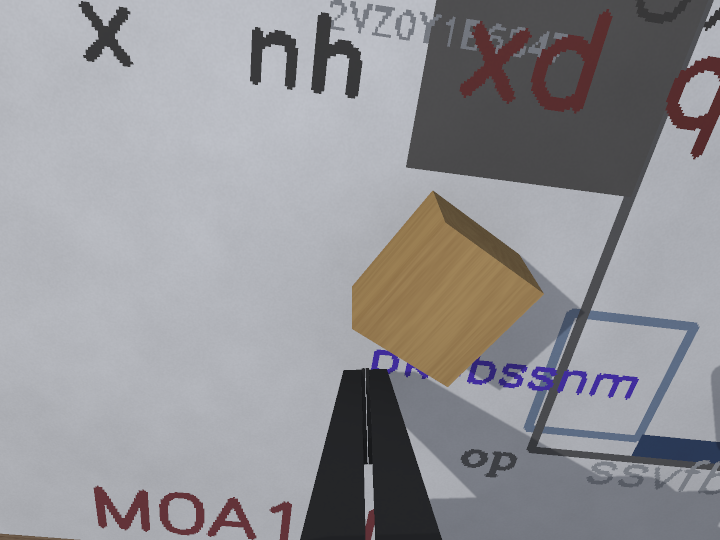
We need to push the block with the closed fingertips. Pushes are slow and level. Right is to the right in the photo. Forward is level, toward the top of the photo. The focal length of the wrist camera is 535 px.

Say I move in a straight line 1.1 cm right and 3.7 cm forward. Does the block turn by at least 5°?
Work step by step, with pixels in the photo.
The push goes from [365, 380] to [400, 285].
In the photo, it goes mostly up.
The center of mass is at [440, 289].
The push's line passes left of the center of mass.
Pushing up, left of the center of mass, turns it clockwise.
Answer: Yes

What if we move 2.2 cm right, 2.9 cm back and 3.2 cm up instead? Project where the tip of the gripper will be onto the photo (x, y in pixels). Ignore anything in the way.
[436, 518]

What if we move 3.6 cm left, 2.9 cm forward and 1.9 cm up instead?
[243, 344]

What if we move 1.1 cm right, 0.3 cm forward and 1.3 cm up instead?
[400, 399]

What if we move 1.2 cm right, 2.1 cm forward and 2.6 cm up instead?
[408, 382]

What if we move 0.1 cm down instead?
[365, 378]
